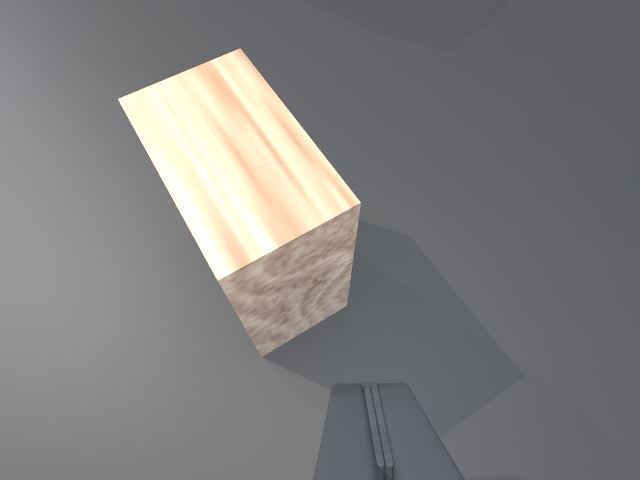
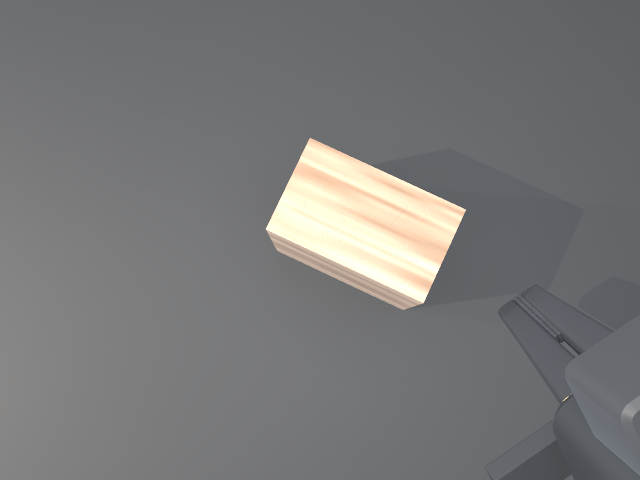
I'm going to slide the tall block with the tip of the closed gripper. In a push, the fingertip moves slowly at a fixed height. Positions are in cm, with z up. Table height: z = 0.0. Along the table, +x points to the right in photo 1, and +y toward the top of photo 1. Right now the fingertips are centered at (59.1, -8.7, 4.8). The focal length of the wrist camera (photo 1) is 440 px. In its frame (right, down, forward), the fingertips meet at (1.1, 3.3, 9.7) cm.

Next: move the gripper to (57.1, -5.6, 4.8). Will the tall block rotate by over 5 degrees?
No.

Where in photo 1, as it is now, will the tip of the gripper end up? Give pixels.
(286, 261)

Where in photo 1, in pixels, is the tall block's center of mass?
(252, 220)

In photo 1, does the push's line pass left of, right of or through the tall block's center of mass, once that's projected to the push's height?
Through it
